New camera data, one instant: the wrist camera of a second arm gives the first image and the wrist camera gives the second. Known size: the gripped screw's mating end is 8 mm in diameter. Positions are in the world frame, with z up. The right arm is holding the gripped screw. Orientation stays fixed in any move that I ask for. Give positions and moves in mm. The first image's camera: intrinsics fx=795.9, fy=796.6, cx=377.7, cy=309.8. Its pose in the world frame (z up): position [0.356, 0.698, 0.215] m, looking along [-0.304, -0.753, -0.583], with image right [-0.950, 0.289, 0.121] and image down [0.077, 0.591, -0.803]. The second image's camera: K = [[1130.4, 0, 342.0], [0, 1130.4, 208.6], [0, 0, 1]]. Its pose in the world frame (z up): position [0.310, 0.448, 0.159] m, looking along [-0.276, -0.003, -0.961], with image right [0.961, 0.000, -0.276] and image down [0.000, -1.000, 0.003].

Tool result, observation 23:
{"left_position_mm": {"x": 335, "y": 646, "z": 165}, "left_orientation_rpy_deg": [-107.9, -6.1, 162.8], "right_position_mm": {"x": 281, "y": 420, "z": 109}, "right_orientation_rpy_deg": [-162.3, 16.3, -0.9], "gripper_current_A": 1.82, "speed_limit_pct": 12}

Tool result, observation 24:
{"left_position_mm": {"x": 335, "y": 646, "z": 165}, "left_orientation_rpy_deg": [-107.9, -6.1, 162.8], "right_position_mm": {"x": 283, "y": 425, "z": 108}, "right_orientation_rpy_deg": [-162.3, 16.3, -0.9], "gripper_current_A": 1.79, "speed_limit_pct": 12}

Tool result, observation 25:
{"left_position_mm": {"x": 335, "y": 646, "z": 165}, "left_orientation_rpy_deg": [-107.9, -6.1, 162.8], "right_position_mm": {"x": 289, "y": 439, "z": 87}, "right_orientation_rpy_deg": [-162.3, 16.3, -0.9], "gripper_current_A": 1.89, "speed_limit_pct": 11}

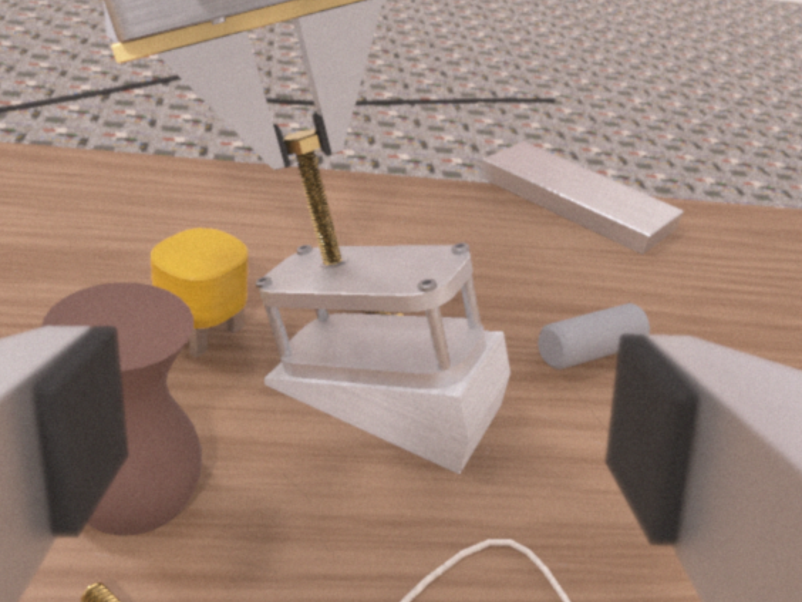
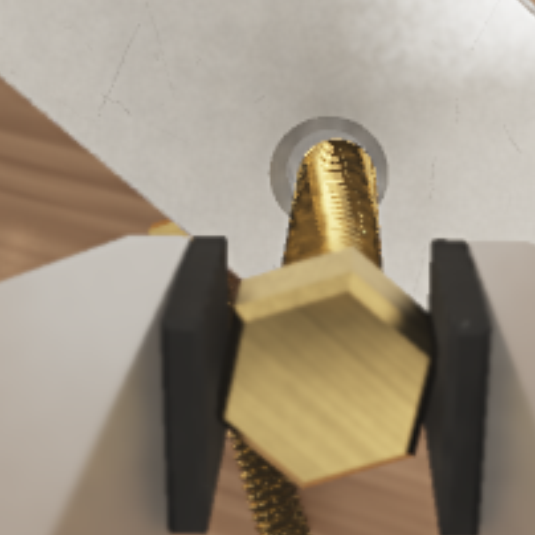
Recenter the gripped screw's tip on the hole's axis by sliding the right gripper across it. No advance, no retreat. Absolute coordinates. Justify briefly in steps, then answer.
Now at {"x": 289, "y": 439, "z": 87}
Move by {"x": -1, "y": 0, "z": 0}
x: 289 - 1 = 288
y: 439 + 0 = 439
z: 87 + 0 = 87
Final answer: {"x": 288, "y": 439, "z": 87}
